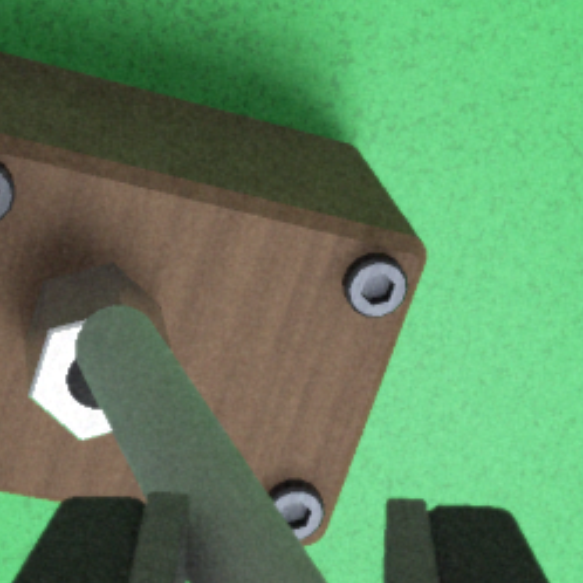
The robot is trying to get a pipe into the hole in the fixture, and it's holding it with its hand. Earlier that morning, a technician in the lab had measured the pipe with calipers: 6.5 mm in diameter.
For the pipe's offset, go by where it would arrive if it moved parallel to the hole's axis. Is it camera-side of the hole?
Yes.
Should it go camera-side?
No.
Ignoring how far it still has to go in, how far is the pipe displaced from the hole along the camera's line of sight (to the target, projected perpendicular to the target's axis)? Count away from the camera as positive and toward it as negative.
-15 mm
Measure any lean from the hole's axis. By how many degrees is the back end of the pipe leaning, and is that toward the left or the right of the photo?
8°, toward the right.
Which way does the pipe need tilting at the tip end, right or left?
Right
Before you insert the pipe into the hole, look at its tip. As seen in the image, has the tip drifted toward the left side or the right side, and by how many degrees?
The left side, 8 degrees
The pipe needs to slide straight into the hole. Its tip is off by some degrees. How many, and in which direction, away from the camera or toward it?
4 degrees, away from the camera.
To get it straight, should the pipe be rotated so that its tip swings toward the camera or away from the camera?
Toward the camera
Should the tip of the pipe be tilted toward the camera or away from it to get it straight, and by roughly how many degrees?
Toward the camera, 4°
